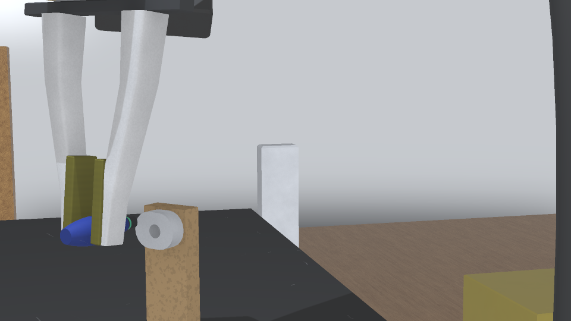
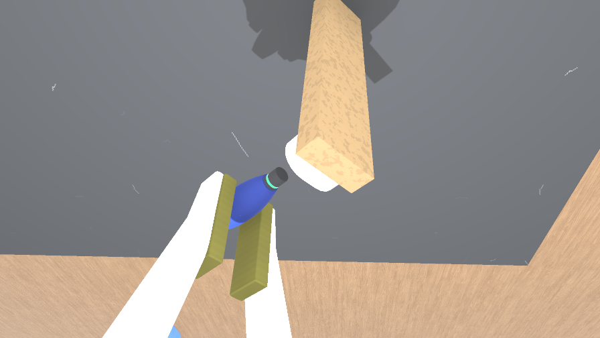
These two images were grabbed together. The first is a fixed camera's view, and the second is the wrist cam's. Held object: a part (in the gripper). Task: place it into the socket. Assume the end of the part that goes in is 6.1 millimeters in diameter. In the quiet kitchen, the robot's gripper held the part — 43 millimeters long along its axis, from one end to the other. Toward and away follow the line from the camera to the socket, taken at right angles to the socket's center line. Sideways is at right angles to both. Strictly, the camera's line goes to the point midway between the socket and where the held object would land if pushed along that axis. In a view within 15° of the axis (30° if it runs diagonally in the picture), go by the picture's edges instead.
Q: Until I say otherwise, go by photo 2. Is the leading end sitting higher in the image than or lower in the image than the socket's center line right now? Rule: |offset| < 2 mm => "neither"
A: higher

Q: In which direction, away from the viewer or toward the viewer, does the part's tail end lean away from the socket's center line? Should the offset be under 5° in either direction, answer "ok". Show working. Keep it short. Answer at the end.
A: Leading end at x=282, y=174
30 mm back along its center line: x=233, y=210
If it were straight, that would be at x=235, y=211
The difference has a component of 1.1 px toward the viewer
At about 1.8 px/mm, that's 1.1 / 1.8 = 0.6 mm
Its tail end leans asin(0.6 / 30) = 1° that way, so its leading end points away from the viewer
Answer: ok

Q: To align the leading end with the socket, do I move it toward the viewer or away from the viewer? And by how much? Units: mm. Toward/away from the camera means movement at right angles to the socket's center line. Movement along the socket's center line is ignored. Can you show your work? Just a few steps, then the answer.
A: Photo 2: leading end at x=282, y=174, socket at x=311, y=166
Photo 1: leading end at x=133, y=221, socket at x=154, y=231
Let g be the gap along the axis, d the offset away from photo 2's camera, and s the offset downward in photo 2
s ≈ -4.2 mm
In photo 2 it looks 10.0 mm out along the axis: 0.84 g - 0.54 d - 0.01 s = 10.0
In photo 1 it looks -7.2 mm across the axis (down is positive): 0.97 d - 0.23 s = -7.2
Solving: g = 6.4 mm, d = -8.4 mm
Answer: 8.4 mm away

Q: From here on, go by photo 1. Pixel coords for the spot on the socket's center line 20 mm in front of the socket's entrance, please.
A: x=126, y=238

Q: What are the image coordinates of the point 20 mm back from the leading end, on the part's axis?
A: x=102, y=228

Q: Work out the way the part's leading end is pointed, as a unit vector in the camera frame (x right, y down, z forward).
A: [0.55, -0.10, 0.83]

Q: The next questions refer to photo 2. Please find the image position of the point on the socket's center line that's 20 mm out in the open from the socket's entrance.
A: x=277, y=191

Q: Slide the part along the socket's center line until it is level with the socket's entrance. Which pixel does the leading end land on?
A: x=293, y=164

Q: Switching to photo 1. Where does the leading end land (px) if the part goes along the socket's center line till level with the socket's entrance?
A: x=142, y=219

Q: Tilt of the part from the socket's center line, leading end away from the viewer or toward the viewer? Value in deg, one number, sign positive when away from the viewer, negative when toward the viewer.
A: -2

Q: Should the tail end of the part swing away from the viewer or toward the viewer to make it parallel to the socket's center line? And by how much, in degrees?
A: 2° toward

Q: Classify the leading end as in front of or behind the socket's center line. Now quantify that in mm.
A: 6.1 mm behind

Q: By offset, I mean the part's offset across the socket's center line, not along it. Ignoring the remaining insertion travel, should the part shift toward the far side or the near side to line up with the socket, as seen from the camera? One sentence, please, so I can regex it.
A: It should shift toward the near side.
